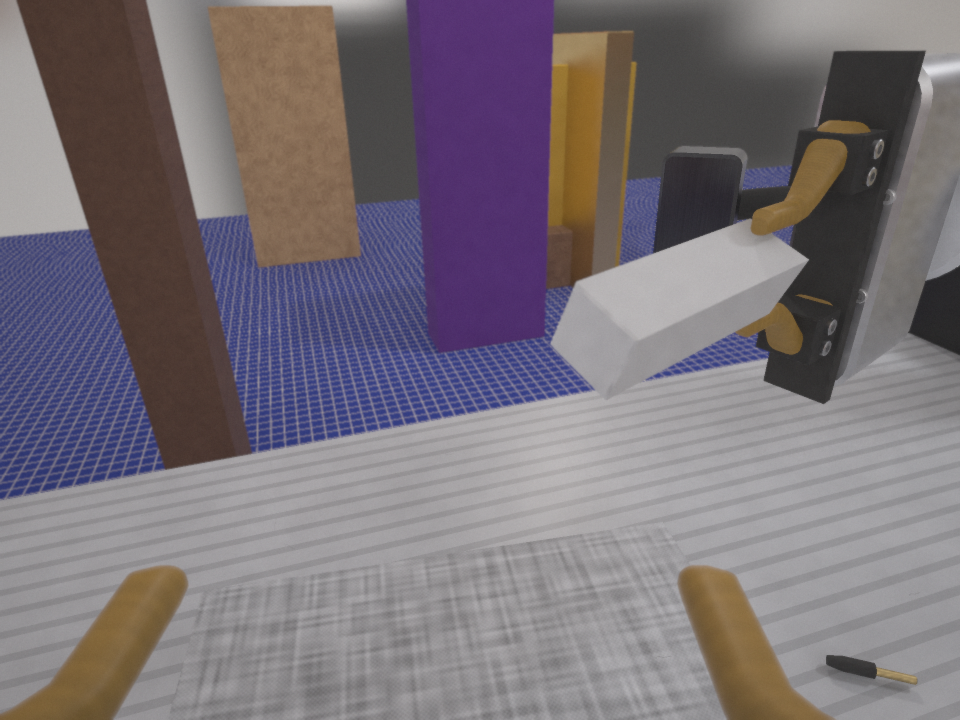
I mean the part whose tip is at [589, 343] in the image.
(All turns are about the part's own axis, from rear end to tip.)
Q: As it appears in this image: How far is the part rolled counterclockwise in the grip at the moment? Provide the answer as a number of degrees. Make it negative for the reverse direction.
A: -23

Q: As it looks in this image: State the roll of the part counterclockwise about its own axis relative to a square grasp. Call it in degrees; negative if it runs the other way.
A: -23

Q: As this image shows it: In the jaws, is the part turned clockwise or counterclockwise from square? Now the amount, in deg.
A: clockwise, 23°
